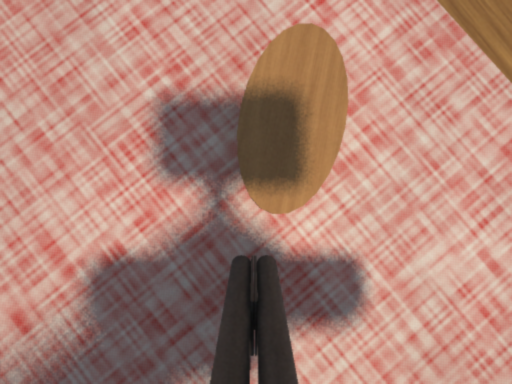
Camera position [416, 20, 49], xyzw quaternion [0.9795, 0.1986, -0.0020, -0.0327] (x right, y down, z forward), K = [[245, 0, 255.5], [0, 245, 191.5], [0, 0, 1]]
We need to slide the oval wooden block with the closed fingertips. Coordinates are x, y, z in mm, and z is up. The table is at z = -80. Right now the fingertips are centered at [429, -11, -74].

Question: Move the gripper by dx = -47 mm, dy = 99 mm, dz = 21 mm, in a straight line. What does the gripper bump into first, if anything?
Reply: The oval wooden block
